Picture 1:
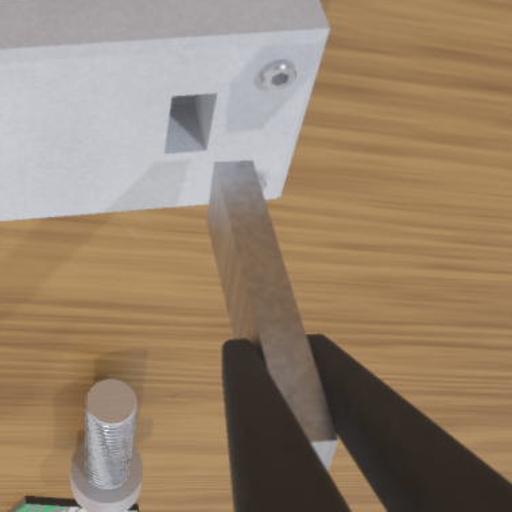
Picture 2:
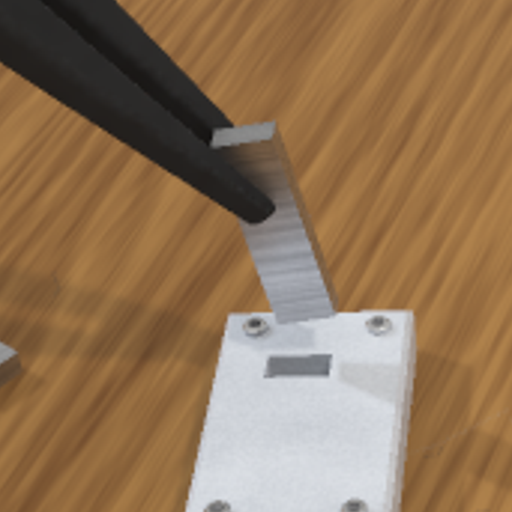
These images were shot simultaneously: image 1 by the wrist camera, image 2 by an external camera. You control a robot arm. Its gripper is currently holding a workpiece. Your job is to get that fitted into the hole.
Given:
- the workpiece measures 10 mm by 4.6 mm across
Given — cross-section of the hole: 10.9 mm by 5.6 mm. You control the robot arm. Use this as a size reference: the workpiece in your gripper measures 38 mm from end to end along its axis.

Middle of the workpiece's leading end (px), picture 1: (229, 191)
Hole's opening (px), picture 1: (189, 124)
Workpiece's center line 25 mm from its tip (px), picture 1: (273, 359)
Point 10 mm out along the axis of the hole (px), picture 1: (205, 188)
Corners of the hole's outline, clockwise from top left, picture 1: (171, 96), (217, 93), (206, 150), (164, 154)
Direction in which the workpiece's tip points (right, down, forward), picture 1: [-0.09, -0.68, 0.72]
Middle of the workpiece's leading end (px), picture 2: (308, 311)
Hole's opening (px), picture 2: (298, 365)
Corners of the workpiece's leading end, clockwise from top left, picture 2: (281, 306), (338, 298), (335, 316), (277, 324)
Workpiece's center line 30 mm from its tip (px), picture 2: (257, 173)
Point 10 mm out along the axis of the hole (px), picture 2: (291, 320)
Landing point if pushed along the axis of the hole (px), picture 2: (313, 352)
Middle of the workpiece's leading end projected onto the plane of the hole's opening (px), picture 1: (214, 134)
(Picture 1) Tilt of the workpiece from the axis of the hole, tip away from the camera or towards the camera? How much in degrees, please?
Away, 10 degrees
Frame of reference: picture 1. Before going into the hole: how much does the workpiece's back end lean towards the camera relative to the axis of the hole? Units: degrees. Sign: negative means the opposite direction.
10
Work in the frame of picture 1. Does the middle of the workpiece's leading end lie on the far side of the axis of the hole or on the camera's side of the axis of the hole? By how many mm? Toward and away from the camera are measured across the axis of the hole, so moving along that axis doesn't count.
Far side, 3.1 mm
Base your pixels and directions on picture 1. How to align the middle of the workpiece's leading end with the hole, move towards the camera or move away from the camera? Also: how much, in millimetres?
Towards, 3.1 mm
